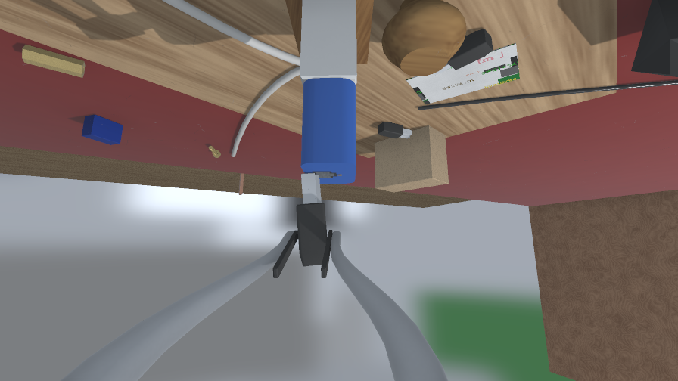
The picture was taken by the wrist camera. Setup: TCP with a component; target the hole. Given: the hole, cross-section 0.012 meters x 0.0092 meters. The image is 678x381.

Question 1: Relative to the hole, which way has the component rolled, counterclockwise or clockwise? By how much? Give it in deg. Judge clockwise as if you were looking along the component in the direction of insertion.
clockwise, 7.6°

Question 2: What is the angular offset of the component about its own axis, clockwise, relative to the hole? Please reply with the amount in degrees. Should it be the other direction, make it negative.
+7.6

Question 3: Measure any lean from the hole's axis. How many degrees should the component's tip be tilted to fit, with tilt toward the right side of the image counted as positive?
5.6°

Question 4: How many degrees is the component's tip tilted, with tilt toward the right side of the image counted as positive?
-5.6°

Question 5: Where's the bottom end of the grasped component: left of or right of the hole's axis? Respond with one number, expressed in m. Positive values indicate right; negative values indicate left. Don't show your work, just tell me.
-0.008
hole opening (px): [323, 174]
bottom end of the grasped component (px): [307, 175]
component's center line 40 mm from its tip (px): [314, 257]
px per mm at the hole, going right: 2.0
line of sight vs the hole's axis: 75.9°

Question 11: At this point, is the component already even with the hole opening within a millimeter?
yes
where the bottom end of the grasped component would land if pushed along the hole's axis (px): [308, 174]
